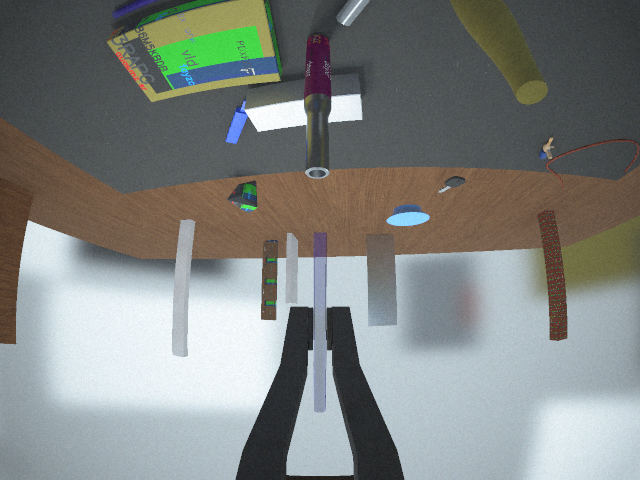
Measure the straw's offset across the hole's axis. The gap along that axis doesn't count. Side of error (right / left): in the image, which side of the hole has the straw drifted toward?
Right

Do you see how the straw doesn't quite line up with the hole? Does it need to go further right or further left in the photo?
It needs to go further left.

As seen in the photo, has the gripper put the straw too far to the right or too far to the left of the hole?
It has put it too far to the right.

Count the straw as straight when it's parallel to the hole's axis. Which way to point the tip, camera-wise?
Away from the camera.

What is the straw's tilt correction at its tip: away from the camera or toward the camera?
The tip needs 11.7° away from the camera.

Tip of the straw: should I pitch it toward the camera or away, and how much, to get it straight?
Away, 11.7°
